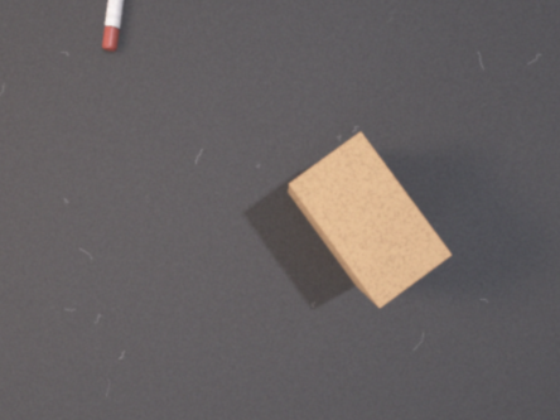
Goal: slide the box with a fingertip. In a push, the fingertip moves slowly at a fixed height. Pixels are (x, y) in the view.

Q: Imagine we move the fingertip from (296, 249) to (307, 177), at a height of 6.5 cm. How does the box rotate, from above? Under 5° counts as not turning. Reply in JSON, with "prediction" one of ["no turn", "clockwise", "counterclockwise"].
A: {"prediction": "clockwise"}
